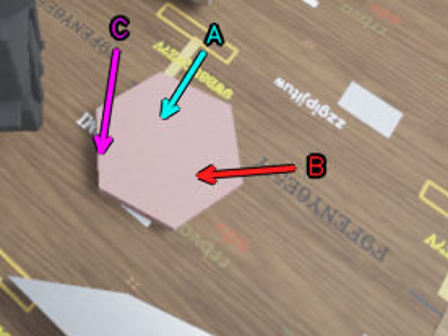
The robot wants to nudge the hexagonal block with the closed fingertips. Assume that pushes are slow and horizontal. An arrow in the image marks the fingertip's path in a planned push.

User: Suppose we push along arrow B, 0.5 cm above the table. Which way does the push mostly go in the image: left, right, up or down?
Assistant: left

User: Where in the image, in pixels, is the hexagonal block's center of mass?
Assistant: (165, 148)

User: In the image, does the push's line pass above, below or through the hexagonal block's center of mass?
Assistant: Below it

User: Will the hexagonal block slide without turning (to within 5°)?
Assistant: No
